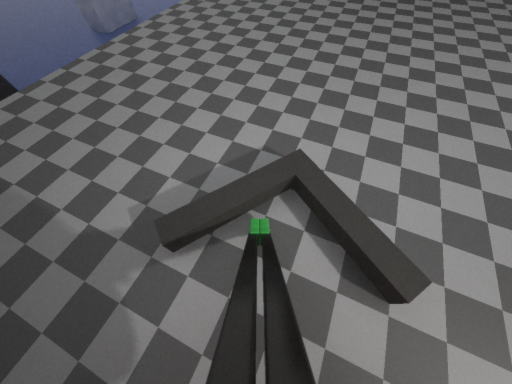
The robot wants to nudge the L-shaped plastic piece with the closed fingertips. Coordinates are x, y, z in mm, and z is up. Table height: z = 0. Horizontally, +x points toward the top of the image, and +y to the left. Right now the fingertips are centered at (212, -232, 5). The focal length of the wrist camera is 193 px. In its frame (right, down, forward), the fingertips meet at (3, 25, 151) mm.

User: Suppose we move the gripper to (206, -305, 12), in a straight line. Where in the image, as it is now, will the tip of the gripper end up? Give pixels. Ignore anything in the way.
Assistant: (360, 227)

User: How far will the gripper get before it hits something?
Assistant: About 47 mm

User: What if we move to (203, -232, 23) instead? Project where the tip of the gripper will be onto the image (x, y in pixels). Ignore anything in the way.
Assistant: (259, 228)

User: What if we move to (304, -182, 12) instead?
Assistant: (208, 135)
